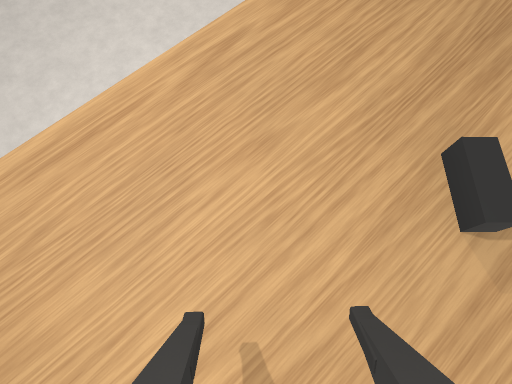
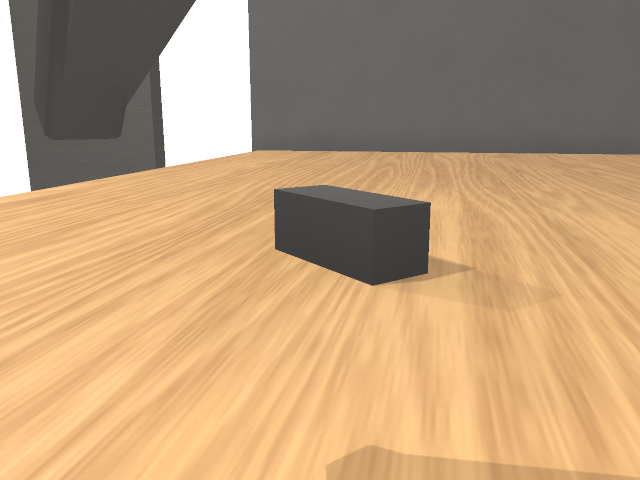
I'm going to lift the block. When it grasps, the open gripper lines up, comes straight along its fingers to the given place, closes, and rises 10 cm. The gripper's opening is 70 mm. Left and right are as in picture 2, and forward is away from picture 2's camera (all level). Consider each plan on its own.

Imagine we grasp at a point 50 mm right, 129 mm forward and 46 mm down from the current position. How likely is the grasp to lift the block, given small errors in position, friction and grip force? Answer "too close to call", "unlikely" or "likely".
unlikely

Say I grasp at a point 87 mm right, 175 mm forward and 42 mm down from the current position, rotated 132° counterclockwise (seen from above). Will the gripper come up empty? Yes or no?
Yes

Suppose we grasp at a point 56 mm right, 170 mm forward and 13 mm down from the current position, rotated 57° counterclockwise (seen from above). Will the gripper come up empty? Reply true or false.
true

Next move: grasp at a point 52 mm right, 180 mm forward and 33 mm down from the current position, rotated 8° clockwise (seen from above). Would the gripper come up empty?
No.

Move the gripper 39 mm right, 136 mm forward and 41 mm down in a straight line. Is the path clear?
No

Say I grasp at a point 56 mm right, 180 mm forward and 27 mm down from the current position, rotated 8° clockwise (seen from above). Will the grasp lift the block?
No

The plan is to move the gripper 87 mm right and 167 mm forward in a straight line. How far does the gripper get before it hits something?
All the way

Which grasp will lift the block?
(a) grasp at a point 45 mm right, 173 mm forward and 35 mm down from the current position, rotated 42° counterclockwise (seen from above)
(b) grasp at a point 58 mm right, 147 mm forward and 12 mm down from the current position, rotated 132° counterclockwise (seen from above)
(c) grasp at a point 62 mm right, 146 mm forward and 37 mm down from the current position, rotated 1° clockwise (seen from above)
(c)

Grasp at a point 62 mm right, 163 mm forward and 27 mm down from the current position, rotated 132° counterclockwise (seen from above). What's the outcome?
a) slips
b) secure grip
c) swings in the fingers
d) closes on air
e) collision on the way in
a

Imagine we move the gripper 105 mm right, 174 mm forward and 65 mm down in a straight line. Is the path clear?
No

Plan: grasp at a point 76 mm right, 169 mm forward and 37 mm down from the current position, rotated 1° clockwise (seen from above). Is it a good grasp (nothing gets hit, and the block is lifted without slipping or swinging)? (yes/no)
yes

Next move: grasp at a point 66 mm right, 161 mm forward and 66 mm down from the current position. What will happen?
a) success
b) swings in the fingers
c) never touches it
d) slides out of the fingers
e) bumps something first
e

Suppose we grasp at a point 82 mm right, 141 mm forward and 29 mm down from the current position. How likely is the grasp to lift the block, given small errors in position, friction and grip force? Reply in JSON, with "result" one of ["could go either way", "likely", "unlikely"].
{"result": "could go either way"}
